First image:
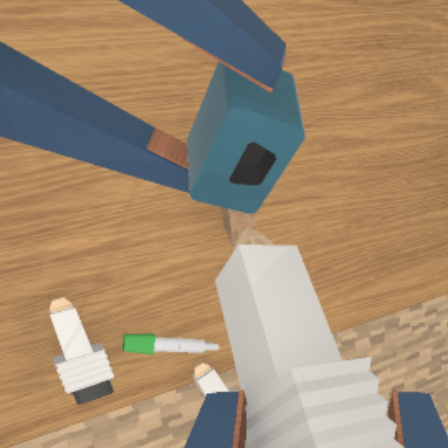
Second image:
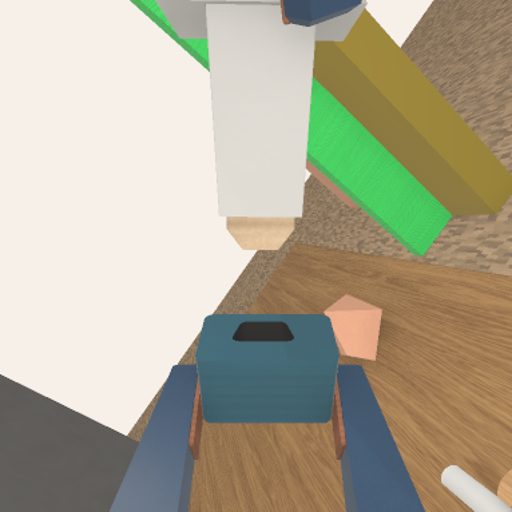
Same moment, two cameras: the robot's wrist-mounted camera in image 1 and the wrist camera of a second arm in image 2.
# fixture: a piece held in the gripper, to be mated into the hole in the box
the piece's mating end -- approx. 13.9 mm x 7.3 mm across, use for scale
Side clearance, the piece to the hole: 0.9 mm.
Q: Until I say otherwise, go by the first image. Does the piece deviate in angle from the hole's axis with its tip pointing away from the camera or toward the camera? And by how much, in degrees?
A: toward, 6 degrees
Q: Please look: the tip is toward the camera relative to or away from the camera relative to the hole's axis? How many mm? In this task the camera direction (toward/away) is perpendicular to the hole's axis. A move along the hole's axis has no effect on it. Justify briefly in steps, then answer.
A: The first image: tip at [247, 237], hole at [253, 167]
The second image: tip at [260, 247], hole at [263, 331]
Let g be the gap along the axis, d the offset away from the first image's camera, and s the offset to the right in the first image
s ≈ -3.8 mm
In the first image it looks 16.0 mm out along the axis: 0.72 g + 0.7 d + 0.01 s = 16.0
In the second image it looks -0.5 mm across the axis (right is positive): 0.89 d - 0.46 s = -0.5
Solving: g = 24.7 mm, d = -2.5 mm
Answer: toward, 2.5 mm
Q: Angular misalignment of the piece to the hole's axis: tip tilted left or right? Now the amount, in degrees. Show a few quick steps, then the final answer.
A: Tip at [247, 237]
50 mm back along its center line: [308, 432]
If it were straight, that would be at [269, 436]
The difference has a component of 40.0 px right
At about 4.72 px/mm, that's 40.0 / 4.72 = 8.5 mm
Its rear end leans asin(8.5 / 50) = 10° that way, so its tip points left
Answer: left, 10 degrees
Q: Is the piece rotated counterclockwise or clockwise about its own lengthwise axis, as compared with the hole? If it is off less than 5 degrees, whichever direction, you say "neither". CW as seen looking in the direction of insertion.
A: neither
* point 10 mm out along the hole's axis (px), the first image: [257, 195]
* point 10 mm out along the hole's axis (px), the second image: [263, 297]
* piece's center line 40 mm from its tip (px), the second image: [261, 24]
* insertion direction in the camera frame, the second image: [0.00, 0.84, 0.54]
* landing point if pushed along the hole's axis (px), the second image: [261, 341]
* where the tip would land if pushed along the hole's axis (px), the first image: [238, 161]
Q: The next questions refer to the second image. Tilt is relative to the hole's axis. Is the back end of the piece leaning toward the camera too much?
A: No
